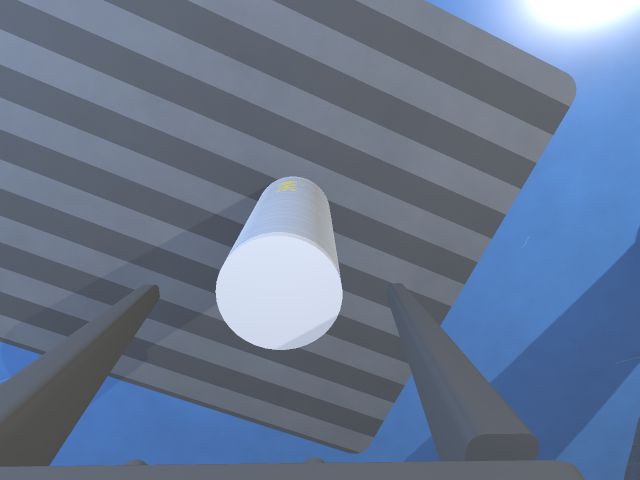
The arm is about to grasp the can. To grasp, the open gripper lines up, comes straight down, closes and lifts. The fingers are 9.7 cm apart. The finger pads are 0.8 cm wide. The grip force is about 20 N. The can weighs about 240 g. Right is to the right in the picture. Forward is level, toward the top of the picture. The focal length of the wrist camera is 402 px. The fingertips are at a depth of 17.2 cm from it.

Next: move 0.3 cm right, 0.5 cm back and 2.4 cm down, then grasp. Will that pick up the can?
Yes

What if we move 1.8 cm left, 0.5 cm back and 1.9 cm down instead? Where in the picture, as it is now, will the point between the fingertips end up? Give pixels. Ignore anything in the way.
(240, 283)

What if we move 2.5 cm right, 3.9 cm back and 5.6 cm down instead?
(327, 307)

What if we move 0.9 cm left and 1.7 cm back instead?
(253, 326)

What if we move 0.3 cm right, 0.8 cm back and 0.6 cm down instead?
(281, 301)

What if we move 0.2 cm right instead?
(278, 291)

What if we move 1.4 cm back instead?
(274, 320)

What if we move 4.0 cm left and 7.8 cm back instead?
(197, 436)

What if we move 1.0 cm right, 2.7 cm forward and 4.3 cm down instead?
(299, 204)
